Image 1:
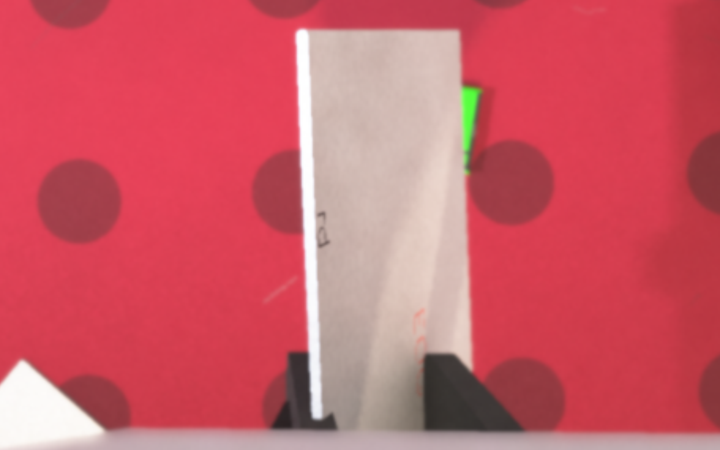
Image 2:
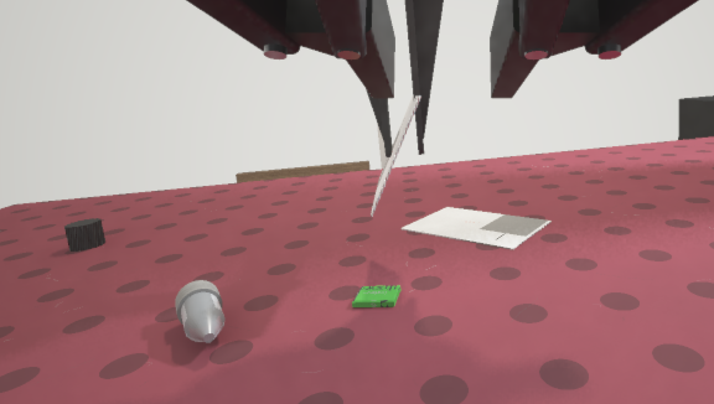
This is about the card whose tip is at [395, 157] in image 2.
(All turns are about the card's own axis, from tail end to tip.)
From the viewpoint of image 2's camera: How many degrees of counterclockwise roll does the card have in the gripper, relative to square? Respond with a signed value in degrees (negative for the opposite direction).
-27.2
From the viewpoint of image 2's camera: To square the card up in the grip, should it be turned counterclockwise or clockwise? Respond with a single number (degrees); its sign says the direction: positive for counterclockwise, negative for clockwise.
+27.2
